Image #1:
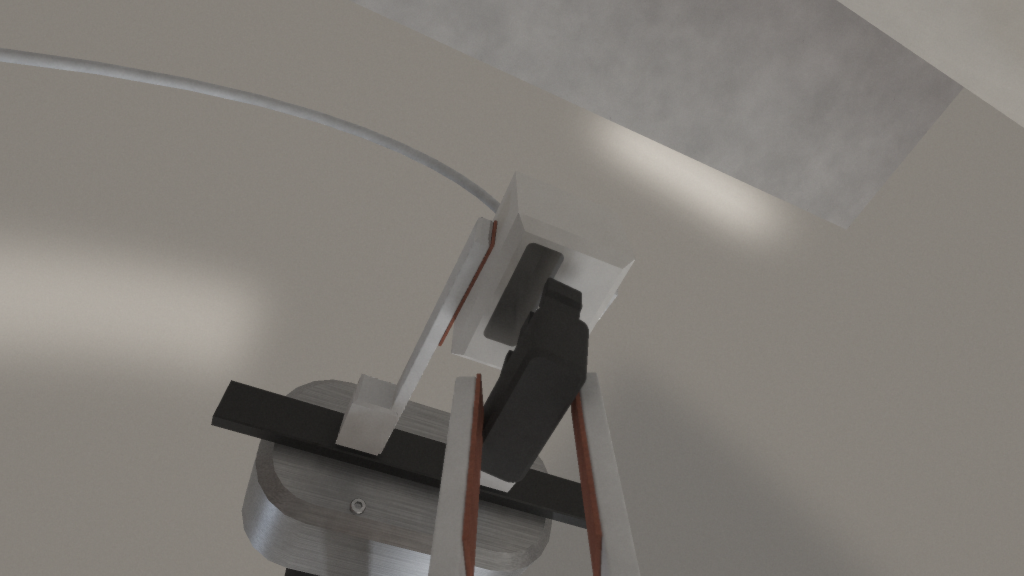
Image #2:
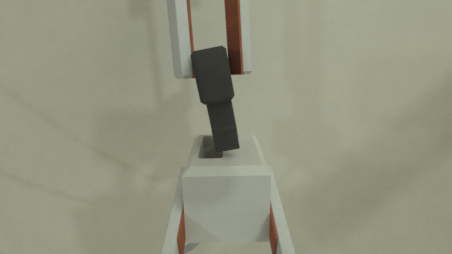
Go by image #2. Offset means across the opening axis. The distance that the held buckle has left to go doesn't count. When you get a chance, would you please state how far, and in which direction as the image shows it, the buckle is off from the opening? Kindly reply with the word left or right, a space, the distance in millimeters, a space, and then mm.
right 6.1 mm

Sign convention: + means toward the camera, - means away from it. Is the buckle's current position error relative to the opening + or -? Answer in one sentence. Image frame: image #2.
The error is +.

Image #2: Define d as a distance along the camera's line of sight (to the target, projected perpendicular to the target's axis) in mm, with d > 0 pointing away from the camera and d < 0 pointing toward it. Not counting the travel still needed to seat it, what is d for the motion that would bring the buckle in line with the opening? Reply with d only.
3.5

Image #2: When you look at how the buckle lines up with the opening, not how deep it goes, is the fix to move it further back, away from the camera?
Yes

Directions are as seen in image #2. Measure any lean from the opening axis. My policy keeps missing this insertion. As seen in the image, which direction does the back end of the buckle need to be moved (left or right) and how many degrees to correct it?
Right, 10.0 degrees

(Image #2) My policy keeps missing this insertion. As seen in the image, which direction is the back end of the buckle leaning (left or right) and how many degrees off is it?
Left, 10.0 degrees

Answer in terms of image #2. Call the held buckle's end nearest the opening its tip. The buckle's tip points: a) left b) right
b
